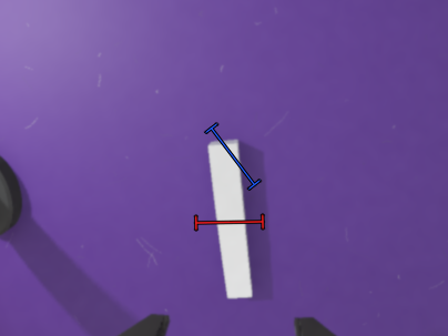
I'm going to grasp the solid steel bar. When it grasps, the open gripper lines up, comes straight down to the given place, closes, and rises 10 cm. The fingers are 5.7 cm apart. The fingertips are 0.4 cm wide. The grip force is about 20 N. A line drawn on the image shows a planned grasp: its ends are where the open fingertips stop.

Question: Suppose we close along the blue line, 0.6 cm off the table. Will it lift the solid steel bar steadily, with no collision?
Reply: No
